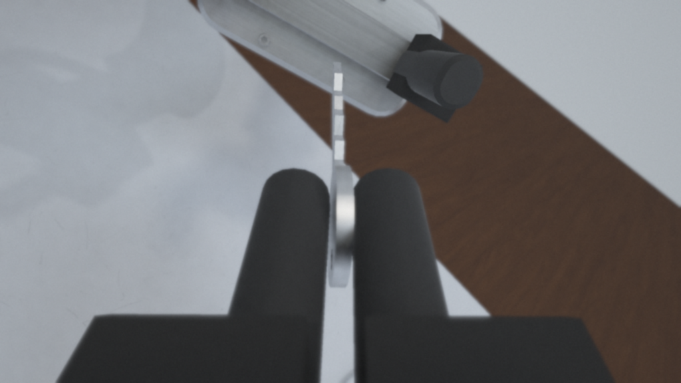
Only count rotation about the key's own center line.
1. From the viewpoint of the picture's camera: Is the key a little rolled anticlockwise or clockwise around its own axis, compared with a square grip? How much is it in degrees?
6° clockwise

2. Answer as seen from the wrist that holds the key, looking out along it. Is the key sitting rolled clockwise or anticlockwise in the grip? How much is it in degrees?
6° clockwise

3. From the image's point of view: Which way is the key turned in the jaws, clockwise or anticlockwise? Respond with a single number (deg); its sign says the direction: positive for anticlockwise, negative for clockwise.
-6

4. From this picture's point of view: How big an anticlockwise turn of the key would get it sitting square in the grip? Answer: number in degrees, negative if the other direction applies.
6
